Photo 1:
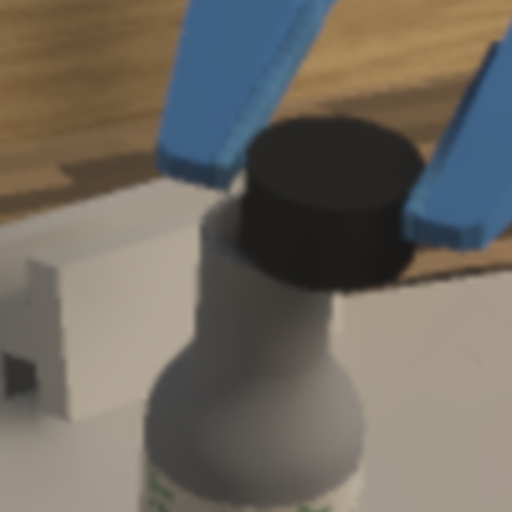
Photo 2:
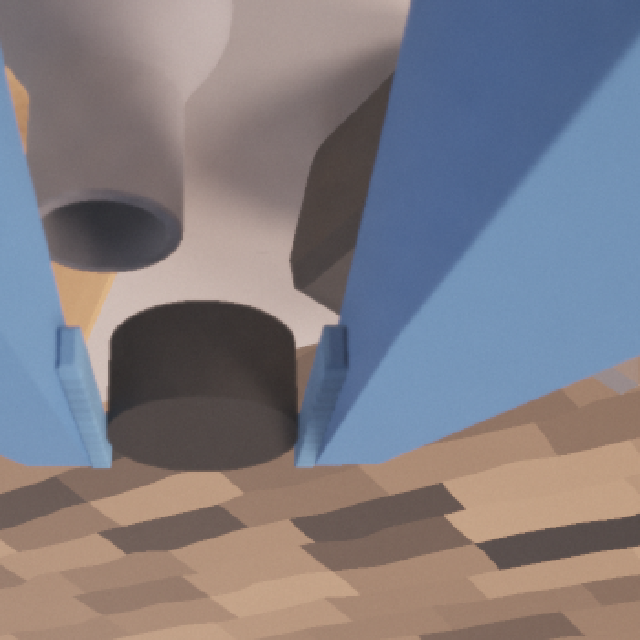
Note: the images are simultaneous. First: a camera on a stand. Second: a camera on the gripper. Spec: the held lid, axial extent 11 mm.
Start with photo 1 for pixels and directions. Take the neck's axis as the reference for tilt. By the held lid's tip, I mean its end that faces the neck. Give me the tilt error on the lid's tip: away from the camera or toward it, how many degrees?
Toward the camera, 2°

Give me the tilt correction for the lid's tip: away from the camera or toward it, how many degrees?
Away from the camera, 2°

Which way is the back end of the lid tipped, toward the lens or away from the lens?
Away from the lens

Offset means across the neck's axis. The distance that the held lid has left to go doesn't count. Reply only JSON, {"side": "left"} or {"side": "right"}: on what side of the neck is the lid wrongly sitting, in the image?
{"side": "right"}

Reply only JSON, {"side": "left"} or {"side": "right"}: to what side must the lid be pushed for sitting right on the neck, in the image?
{"side": "left"}

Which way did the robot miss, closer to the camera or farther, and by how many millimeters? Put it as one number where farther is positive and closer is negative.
-13.8 mm

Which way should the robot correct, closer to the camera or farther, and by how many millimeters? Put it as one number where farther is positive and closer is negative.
+13.8 mm

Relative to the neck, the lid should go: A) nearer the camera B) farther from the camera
B
